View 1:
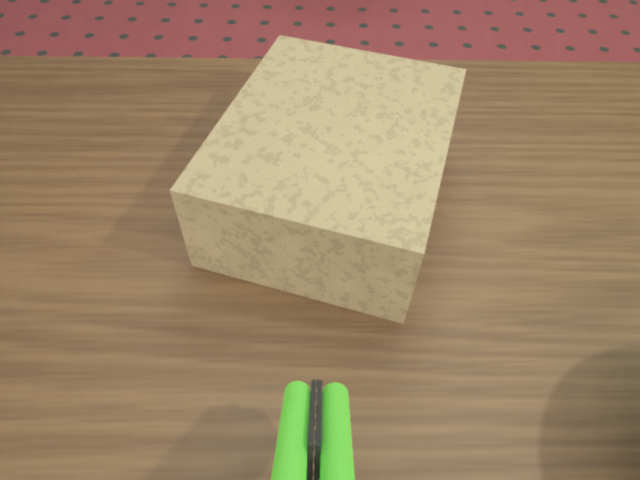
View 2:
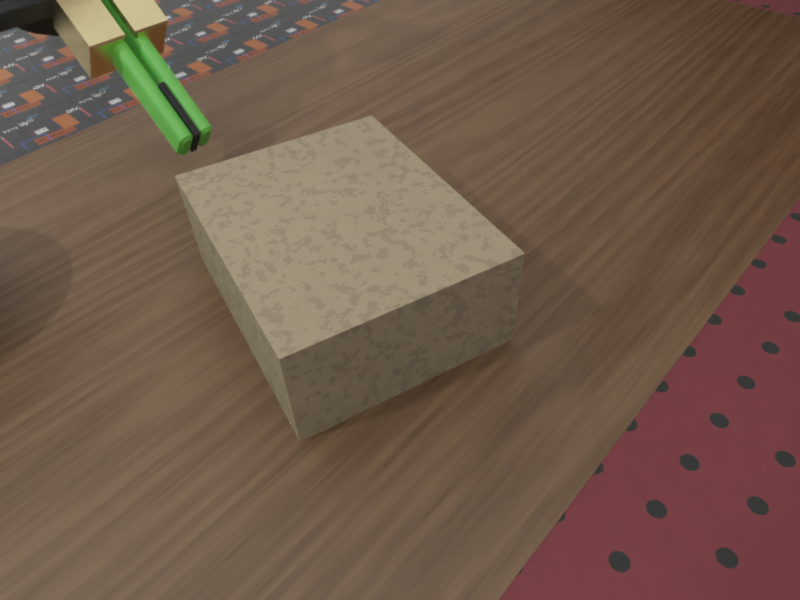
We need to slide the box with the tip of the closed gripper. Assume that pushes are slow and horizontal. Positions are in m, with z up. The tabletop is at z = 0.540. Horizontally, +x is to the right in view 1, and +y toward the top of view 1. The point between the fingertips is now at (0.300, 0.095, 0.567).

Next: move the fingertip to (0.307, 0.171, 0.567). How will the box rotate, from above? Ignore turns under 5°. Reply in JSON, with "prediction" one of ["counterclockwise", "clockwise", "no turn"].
{"prediction": "no turn"}
